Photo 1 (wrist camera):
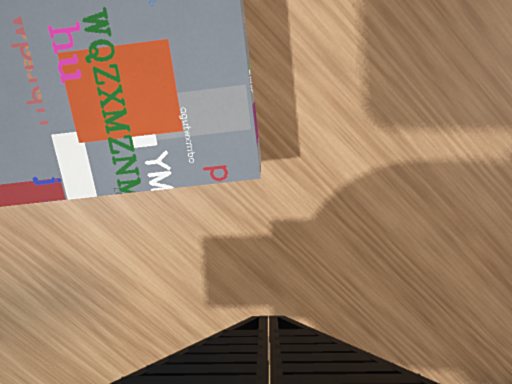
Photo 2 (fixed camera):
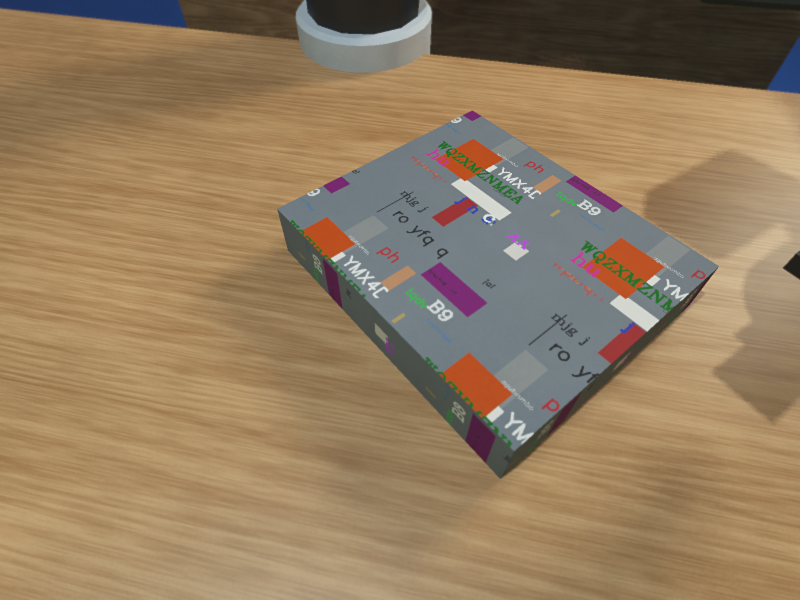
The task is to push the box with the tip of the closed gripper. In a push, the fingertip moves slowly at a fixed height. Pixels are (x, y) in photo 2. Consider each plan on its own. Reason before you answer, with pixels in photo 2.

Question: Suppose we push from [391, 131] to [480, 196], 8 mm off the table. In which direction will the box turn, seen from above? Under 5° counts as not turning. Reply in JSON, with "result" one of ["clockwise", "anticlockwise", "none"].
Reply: Center of mass: [483, 257]
Looking along the push, its line passes 30 mm left of the center of mass.
Pushing on the left turns it clockwise.
Answer: {"result": "clockwise"}

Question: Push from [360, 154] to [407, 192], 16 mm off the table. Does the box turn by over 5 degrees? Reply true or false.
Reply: Center of mass: [483, 257]
Looking along the push, its line passes 1 mm right of the center of mass.
That leaves almost no lever to turn it.
Answer: false

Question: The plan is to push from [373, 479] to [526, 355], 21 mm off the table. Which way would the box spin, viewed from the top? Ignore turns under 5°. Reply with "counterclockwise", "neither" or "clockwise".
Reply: Center of mass: [483, 257]
Looking along the push, its line passes 46 mm right of the center of mass.
Pushing on the right turns it counterclockwise.
Answer: counterclockwise

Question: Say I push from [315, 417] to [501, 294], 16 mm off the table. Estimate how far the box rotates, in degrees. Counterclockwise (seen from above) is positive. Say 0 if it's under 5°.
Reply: Center of mass: [483, 257]
Looking along the push, its line passes 20 mm right of the center of mass.
Pushing on the right turns it counterclockwise.
Answer: 14

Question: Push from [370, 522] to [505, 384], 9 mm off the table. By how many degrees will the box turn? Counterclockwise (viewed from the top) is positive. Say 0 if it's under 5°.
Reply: Center of mass: [483, 257]
Looking along the push, its line passes 42 mm right of the center of mass.
Pushing on the right turns it counterclockwise.
Answer: 15
